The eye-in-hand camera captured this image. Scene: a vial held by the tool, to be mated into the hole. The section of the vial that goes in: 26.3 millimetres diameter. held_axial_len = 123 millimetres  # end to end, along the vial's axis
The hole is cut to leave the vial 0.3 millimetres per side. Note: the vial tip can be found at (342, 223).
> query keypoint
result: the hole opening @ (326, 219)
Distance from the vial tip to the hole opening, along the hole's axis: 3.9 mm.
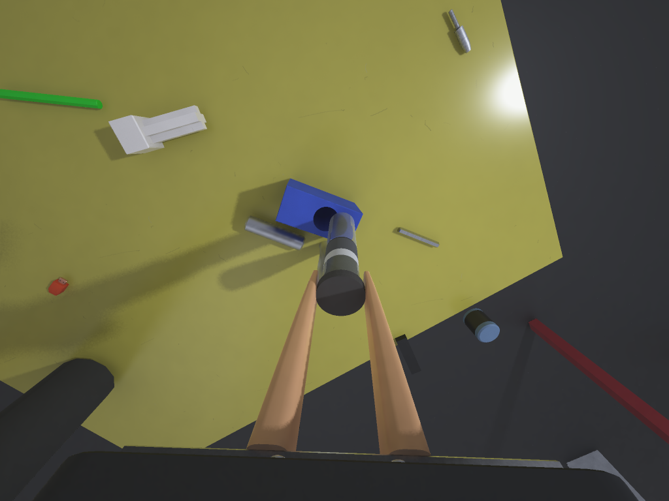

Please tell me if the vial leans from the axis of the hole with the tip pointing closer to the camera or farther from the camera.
Closer
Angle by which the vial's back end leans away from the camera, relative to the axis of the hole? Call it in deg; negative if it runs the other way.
3
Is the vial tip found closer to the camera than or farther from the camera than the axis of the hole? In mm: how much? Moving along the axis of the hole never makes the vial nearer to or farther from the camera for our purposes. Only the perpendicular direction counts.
Farther, 9 mm
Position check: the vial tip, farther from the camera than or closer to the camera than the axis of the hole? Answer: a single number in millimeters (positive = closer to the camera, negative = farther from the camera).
-9
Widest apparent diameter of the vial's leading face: 22 px
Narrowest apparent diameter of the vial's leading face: 21 px
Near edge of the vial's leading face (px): (338, 213)
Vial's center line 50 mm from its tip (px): (341, 245)
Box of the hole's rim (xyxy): [313, 206, 338, 231]
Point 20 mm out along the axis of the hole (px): (327, 224)
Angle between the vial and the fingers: 0°
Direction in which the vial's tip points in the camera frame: [0.03, -0.47, 0.88]
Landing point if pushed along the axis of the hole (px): (341, 222)
